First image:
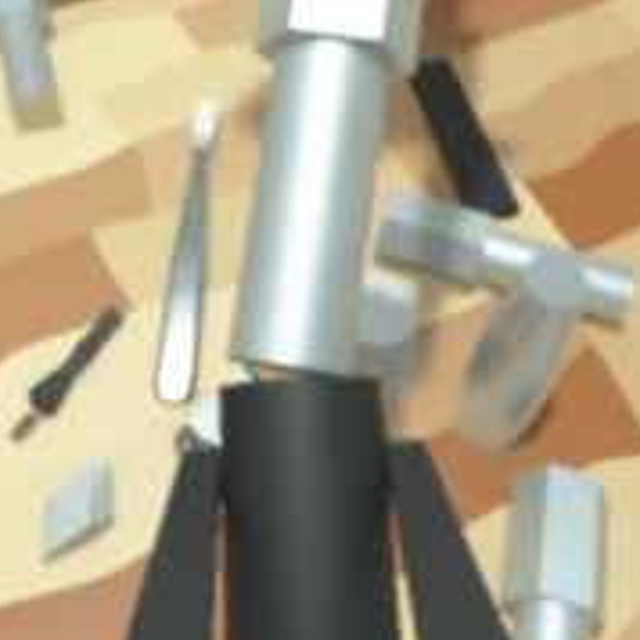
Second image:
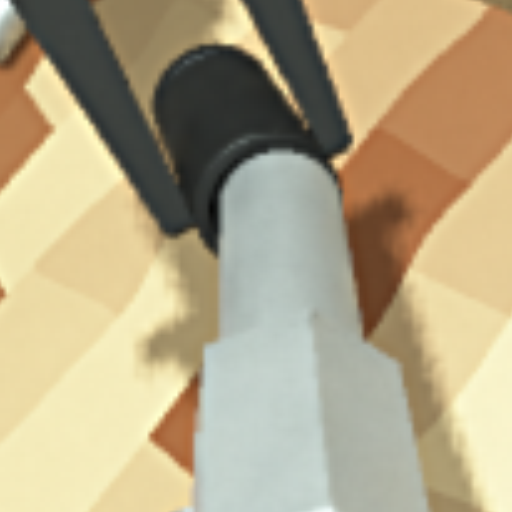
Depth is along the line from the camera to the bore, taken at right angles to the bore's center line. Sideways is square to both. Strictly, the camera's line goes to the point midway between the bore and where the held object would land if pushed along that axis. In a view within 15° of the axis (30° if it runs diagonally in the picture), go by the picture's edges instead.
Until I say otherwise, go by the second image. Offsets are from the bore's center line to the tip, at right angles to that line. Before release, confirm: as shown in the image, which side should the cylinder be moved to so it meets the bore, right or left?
Left
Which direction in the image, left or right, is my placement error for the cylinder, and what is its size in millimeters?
Right, 2 mm
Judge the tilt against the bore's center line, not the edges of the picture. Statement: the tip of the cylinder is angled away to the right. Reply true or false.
true
